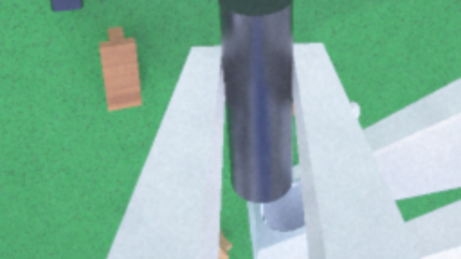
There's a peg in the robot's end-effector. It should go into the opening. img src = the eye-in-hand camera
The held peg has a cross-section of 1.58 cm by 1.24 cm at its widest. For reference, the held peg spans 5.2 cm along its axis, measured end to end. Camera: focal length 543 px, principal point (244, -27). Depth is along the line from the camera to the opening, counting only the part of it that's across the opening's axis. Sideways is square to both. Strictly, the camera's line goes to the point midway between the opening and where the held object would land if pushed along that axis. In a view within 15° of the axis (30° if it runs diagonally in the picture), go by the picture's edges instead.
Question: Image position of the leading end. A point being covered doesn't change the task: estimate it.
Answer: (261, 177)
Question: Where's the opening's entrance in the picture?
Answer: (291, 201)
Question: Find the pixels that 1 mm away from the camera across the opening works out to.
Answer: 3.1
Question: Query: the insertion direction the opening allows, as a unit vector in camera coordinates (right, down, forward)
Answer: [0.40, 0.81, 0.42]
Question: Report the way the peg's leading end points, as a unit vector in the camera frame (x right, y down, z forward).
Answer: [0.04, 0.89, 0.45]
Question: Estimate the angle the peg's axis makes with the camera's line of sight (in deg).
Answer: 42.6
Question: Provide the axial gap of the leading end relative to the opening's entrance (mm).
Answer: 10.3
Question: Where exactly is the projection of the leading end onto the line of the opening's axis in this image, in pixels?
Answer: (276, 175)
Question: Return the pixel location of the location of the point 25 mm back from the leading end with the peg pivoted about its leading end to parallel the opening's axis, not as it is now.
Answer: (220, 107)
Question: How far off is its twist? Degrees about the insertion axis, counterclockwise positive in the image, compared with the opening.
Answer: -5.4
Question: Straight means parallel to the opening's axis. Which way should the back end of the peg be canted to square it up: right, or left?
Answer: It should be canted left.
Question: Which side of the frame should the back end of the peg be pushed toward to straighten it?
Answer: Left
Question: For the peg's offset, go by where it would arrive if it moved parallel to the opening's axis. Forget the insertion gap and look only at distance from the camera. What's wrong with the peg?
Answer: Too far from the camera.
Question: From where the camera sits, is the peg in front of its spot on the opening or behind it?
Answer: behind
